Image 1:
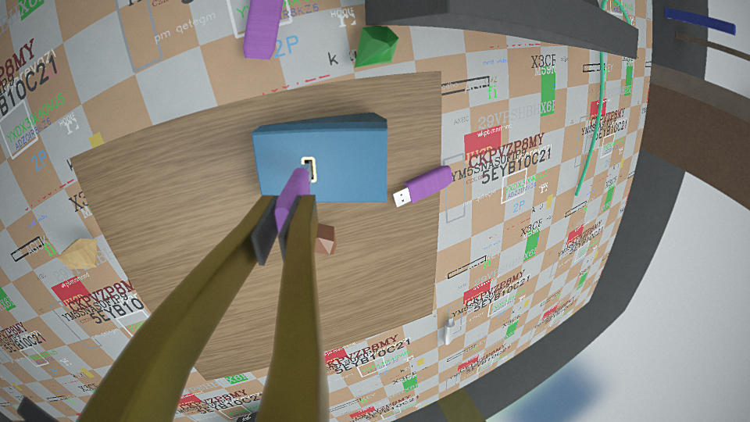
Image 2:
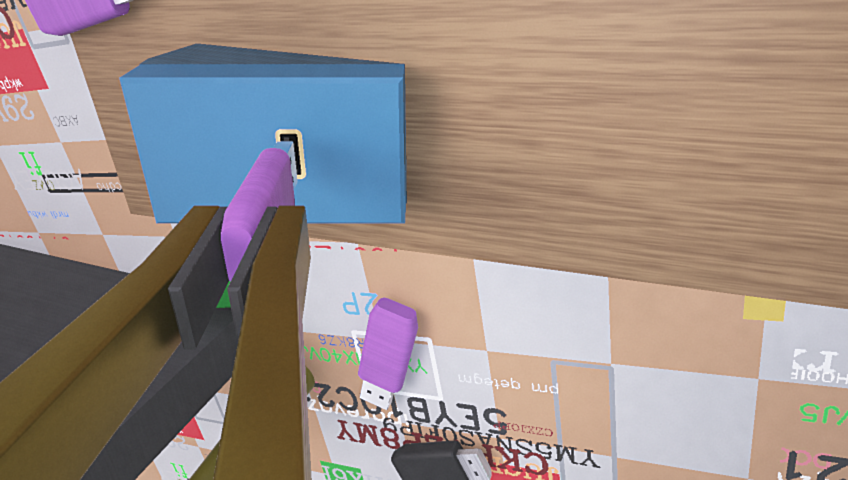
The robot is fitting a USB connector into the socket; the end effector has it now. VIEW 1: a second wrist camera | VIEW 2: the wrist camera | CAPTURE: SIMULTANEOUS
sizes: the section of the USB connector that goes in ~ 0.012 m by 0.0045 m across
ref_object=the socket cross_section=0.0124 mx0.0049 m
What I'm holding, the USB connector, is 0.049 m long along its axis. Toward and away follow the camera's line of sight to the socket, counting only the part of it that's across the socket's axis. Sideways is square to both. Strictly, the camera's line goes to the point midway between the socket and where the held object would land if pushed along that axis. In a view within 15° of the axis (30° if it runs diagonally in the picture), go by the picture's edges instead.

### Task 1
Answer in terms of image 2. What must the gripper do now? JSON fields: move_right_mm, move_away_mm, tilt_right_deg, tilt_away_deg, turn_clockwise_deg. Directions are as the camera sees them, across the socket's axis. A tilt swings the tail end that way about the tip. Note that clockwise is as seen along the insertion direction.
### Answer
{"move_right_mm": 0.0, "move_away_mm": 0.2, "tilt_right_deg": 0, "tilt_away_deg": 0, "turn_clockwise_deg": 0}
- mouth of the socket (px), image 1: (309, 169)
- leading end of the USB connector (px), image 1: (306, 174)
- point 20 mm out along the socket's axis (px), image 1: (301, 185)
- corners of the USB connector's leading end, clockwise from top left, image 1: (301, 163), (310, 163), (312, 184), (304, 184)
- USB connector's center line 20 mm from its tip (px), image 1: (298, 190)
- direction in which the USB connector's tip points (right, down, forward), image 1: [0.00, -0.50, 0.86]
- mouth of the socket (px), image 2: (290, 154)
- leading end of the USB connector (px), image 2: (287, 162)
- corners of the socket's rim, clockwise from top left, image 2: (279, 133), (297, 133), (301, 175), (284, 175)
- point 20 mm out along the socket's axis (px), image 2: (275, 185)
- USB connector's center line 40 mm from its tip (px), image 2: (250, 235)
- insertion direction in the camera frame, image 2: [0.00, -0.50, 0.86]
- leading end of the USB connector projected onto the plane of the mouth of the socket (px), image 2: (291, 154)
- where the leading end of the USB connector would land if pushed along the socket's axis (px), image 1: (308, 170)
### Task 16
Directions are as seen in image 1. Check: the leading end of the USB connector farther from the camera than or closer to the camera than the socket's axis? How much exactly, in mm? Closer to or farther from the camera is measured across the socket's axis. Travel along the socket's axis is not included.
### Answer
0 mm
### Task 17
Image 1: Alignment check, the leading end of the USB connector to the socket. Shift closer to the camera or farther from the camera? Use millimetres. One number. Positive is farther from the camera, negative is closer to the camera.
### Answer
0
